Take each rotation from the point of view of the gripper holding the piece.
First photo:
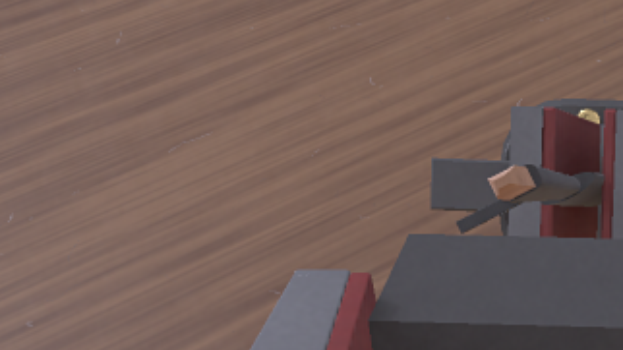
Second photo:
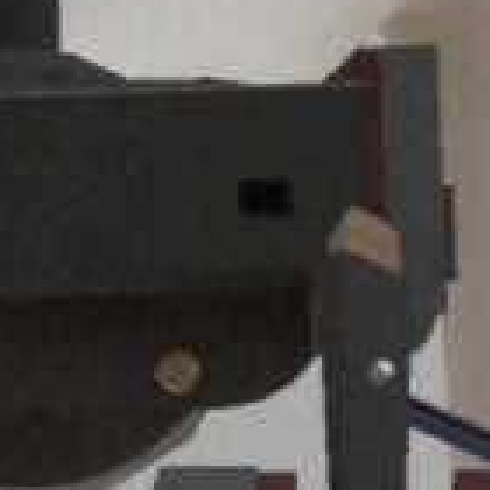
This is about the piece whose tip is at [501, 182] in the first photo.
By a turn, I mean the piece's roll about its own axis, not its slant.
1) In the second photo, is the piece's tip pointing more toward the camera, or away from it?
away

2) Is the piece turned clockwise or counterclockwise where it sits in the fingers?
clockwise

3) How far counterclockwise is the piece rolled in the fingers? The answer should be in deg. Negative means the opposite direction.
-29

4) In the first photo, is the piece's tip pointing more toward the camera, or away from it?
toward
